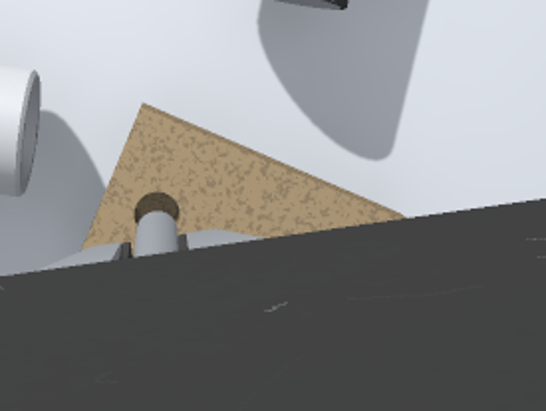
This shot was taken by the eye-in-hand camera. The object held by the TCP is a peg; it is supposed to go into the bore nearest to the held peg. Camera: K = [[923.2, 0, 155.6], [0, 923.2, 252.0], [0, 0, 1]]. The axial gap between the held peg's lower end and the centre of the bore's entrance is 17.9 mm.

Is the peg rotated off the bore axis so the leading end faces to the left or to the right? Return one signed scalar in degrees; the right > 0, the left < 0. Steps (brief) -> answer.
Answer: Leading end at [157, 231]
20 mm back along its center line: [156, 251]
If it were straight, that would be at [157, 251]
The difference has a component of 0.3 px to the left
At about 5.28 px/mm, that's 0.3 / 5.28 = 0.1 mm
Its back end leans asin(0.1 / 20) = 0° that way
Final answer: 0
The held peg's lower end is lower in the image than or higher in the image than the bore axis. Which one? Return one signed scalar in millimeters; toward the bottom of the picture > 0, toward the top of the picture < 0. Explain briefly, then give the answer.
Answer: Leading end at [157, 231], bore at [157, 214]
Gap along the axis ≈ 17.9 mm
Pushed straight in, it lands at [157, 216]
Its miss has a component of 2.1 px toward the bottom of the picture
Scale that way ≈ 4.29 px/mm
Offset = 2.1 / 4.29 = 0.5 mm
Final answer: 0.5
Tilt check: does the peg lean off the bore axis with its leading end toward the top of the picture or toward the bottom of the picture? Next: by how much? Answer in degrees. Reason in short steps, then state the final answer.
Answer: Leading end at [157, 231]
20 mm back along its center line: [156, 251]
If it were straight, that would be at [157, 251]
The difference has a component of 0.2 px toward the top of the picture
At about 5.16 px/mm, that's 0.2 / 5.16 = 0.0 mm
Its back end leans asin(0.0 / 20) = 0° that way
Final answer: 0 degrees
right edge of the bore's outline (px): [179, 214]
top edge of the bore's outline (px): [157, 191]
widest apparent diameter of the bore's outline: 46 px
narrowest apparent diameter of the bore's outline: 45 px
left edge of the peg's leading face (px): [136, 231]
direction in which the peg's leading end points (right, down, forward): [0.00, -0.21, 0.98]
